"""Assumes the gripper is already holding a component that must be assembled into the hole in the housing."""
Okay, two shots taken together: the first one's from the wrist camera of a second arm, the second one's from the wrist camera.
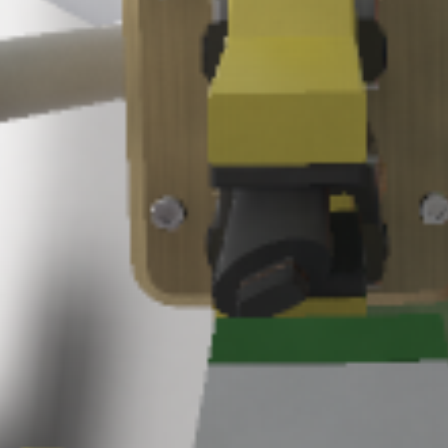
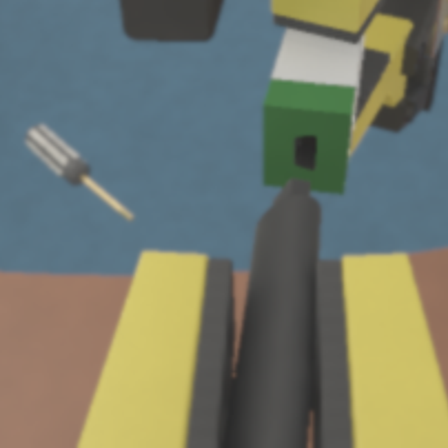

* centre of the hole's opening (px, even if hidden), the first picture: (329, 387)
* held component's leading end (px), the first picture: (269, 303)
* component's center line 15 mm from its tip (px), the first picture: (276, 235)
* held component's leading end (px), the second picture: (290, 192)
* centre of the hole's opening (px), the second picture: (305, 152)
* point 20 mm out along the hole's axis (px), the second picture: (276, 273)
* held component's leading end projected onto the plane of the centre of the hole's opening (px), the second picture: (305, 126)
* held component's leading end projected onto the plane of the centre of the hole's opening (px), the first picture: (262, 387)

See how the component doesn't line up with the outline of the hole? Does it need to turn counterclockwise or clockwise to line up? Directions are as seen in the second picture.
counterclockwise

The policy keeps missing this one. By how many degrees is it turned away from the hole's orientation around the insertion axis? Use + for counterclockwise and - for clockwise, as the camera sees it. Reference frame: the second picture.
-27°

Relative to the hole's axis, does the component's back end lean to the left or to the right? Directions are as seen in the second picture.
right

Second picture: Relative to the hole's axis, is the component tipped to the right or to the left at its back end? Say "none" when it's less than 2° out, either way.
right

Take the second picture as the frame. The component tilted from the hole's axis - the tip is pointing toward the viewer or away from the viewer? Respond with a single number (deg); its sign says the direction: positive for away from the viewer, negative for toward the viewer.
1

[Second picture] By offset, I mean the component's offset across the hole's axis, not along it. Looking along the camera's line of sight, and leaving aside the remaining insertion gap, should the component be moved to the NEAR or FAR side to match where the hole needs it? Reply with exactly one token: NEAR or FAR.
FAR

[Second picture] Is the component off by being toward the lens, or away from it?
Toward the lens, 4 mm.

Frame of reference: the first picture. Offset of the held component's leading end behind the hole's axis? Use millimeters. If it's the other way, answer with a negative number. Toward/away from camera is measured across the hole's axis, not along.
0
